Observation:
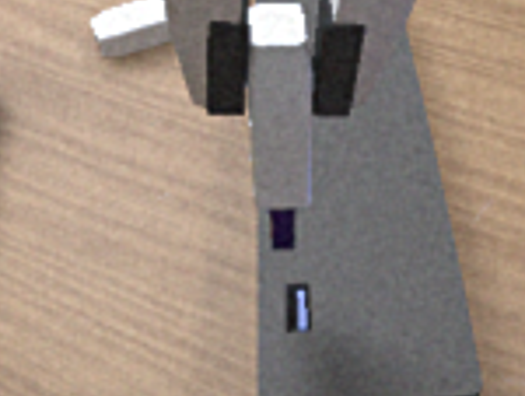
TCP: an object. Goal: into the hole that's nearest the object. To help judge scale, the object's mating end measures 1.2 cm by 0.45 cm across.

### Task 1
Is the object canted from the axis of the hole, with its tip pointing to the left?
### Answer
yes

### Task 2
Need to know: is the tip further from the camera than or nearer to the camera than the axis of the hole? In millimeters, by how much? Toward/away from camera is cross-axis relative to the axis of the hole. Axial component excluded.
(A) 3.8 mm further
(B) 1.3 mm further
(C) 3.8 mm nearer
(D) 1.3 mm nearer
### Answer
A

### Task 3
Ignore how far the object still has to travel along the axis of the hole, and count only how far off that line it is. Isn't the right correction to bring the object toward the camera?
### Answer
Yes

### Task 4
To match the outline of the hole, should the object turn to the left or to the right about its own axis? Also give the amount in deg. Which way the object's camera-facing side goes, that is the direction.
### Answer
left, 2.1°
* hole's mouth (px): x=297, y=306
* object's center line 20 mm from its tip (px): x=279, y=149
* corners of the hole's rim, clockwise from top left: x=284, y=283, x=309, y=282, x=311, y=331, x=285, y=332
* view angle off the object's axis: 44.4°
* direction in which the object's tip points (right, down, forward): [0.06, 0.79, 0.62]
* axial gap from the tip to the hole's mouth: 19.7 mm
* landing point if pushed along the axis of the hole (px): x=286, y=293
